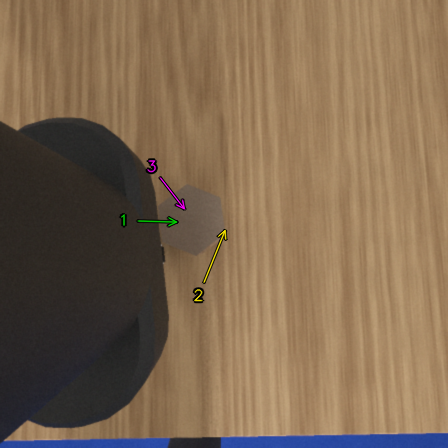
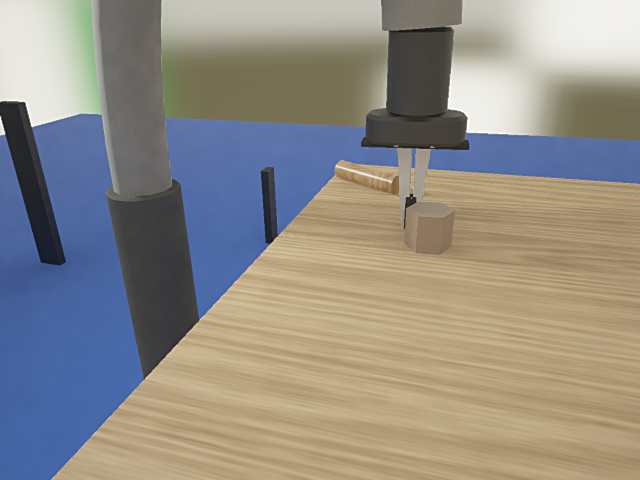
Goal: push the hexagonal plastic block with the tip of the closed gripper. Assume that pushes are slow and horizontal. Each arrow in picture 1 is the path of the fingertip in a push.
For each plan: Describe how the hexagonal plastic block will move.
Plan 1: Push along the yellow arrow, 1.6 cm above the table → It slides, and turns counterclockwise by about 25° (seen from above).
